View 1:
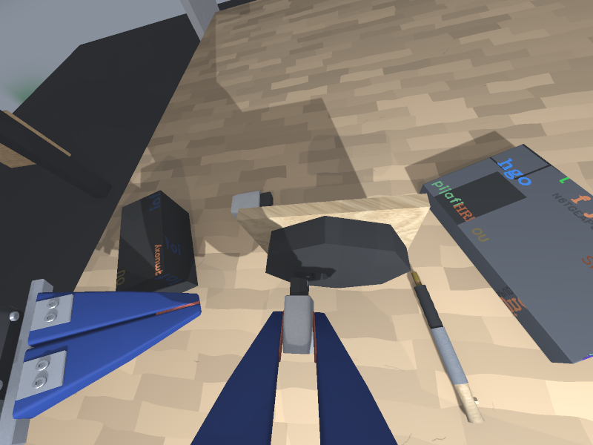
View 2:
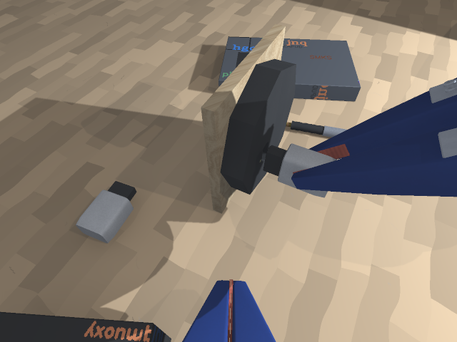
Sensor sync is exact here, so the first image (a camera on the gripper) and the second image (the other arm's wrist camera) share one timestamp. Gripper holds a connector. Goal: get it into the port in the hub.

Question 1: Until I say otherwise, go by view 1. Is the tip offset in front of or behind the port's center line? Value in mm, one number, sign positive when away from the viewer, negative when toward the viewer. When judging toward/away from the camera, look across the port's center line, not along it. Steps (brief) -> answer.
View 1: tip at [300, 280], port at [319, 276]
View 2: tip at [267, 156], port at [264, 152]
Let g be the gap along the axis, d the offset away from view 1's camera, and s the offset to the right in view 1
s ≈ -12.7 mm
In view 1 it looks 2.9 mm out along the axis: 0.96 g + 0.26 d + 0.01 s = 2.9
In view 2 it looks 1.7 mm across the axis (down is positive): 0.78 d - 0.63 s = 1.7
Solving: g = 5.3 mm, d = -8.1 mm
Final answer: -8.1
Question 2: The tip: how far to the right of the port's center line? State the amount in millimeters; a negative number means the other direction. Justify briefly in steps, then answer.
Tip at [300, 280], port at [319, 276]
Gap along the axis ≈ 5.4 mm
Pushed straight in, it lands at [300, 272]
Its miss has a component of 18.9 px to the left
Scale that way ≈ 1.48 px/mm
Offset = 18.9 / 1.48 = 12.8 mm
Final answer: -12.8
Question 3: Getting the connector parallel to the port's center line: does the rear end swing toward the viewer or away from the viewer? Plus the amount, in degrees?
toward, 1°
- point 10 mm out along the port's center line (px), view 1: [319, 291]
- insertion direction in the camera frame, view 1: [0.05, -0.88, 0.48]
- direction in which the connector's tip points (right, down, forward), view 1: [0.03, -0.89, 0.46]
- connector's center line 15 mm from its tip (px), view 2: [290, 164]
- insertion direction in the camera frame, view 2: [-0.89, -0.35, 0.30]
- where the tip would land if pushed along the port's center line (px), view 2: [259, 153]
